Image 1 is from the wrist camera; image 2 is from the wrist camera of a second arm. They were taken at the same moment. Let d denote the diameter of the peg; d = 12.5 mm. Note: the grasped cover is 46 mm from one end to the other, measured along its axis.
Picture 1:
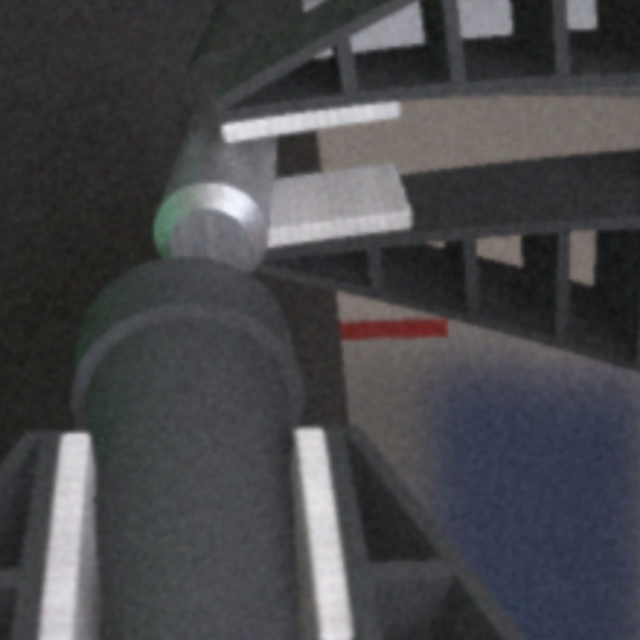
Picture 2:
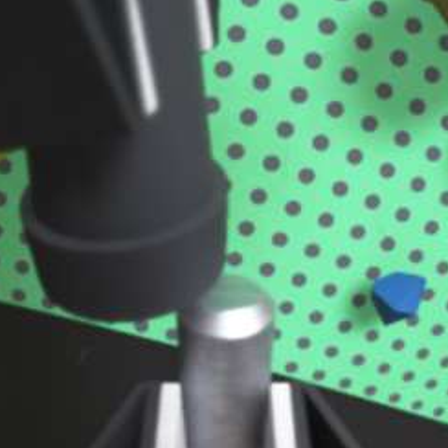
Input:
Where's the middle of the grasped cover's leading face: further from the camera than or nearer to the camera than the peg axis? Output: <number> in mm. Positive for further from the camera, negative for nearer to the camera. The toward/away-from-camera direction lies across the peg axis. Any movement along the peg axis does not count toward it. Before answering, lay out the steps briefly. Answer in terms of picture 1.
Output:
Picture 1: leading end at (184, 350), peg at (209, 243)
Picture 2: leading end at (131, 256), peg at (225, 291)
Let g be the gap along the axis, d the offset away from picture 1's camera, and s the offset to the right in picture 1
s ≈ -0.2 mm
In picture 1 it looks 12.5 mm out along the axis: 0.48 g + 0.88 d = 12.5
In picture 2 it looks 4.7 mm out along the axis: 0.83 g + 0.22 d - 0.52 s = 4.7
Solving: g = 2.1 mm, d = 13.1 mm
Answer: 13.1
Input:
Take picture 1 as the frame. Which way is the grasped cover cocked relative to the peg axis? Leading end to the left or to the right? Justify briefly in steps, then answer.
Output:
Leading end at (184, 350)
30 mm back along its center line: (195, 539)
If it were straight, that would be at (142, 551)
The difference has a component of 49.4 px to the right
At about 11.53 px/mm, that's 49.4 / 11.53 = 4.3 mm
Its tail end leans asin(4.3 / 30) = 8° that way, so its leading end points to the left
Answer: left
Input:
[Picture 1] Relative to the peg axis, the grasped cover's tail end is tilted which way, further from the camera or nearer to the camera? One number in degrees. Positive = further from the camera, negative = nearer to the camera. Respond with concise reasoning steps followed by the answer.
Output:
If it were straight, the grasped cover would be seen about 36° from end-on
It's seen about 32° from end-on
Its tail end leans 36 - 32 = 4° nearer to the camera, so its leading end points further from the camera
Answer: -4
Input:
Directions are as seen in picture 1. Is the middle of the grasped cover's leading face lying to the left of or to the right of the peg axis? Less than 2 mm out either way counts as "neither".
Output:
neither
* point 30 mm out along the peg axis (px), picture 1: (170, 426)
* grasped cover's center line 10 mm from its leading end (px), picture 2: (123, 190)
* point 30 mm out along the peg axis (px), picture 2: (227, 35)
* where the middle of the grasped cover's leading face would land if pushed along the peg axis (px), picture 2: (132, 270)
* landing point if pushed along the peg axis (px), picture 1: (186, 340)
